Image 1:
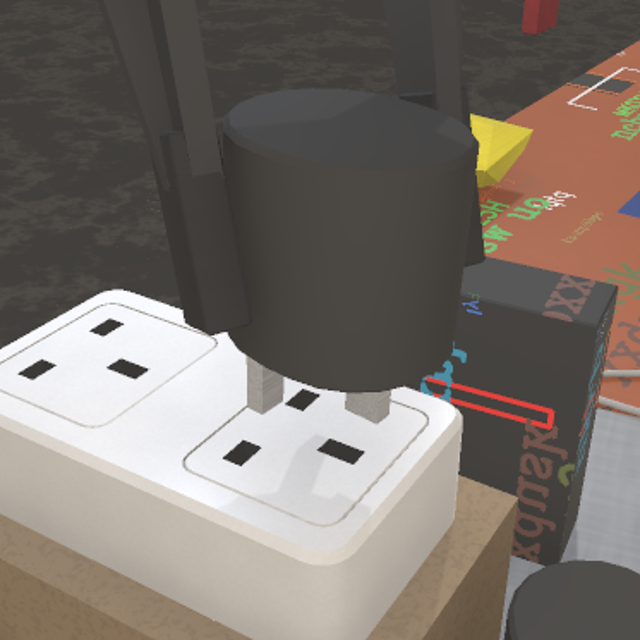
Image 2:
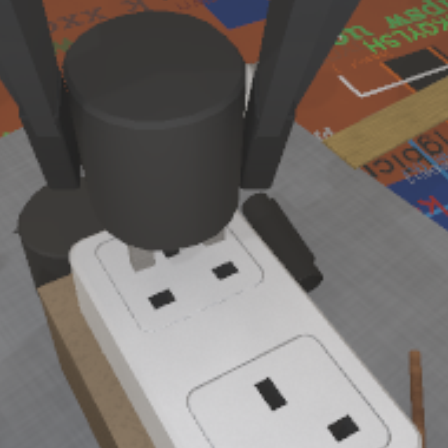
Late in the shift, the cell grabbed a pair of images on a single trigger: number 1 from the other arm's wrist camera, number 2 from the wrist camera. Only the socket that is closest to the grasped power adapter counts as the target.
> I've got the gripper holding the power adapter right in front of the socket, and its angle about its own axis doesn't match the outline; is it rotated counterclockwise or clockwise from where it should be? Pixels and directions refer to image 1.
It's rotated 5° clockwise from where it should be.
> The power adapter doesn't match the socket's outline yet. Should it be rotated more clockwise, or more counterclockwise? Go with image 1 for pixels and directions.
It should be rotated more counterclockwise.
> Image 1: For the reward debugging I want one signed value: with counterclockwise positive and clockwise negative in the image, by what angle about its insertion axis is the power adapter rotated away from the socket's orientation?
-5°
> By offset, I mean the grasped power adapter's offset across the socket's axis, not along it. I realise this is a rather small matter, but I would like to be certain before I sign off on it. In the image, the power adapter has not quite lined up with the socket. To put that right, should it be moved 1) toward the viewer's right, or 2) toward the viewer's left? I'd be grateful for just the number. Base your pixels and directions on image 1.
2
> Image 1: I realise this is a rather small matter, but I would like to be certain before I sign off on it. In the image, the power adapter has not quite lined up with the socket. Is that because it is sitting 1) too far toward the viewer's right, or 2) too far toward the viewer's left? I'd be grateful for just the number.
1
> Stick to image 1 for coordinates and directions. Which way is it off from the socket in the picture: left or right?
Right
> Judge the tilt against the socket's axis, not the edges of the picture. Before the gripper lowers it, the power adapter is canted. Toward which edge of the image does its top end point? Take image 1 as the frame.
Right
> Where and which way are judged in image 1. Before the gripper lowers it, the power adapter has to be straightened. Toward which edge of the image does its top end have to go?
Left
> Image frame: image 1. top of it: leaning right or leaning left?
right
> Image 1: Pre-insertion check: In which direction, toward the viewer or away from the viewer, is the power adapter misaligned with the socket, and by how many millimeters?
Toward the viewer, 1.4 mm
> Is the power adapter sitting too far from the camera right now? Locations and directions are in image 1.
No
